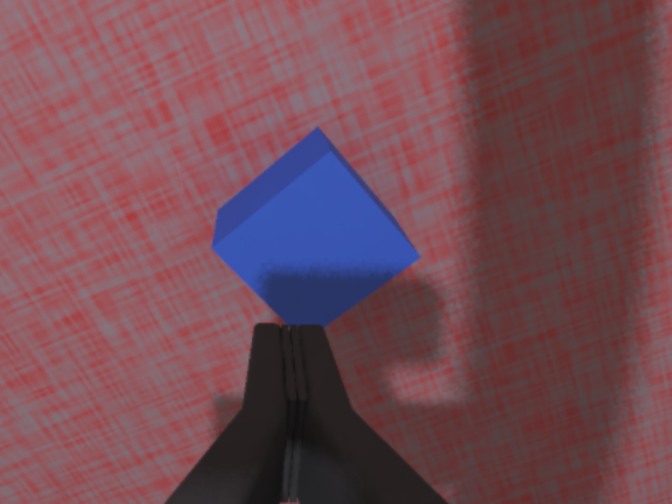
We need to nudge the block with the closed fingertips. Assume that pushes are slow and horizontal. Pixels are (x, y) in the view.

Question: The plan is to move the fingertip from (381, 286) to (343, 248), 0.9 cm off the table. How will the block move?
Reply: It slides along with almost no turn.
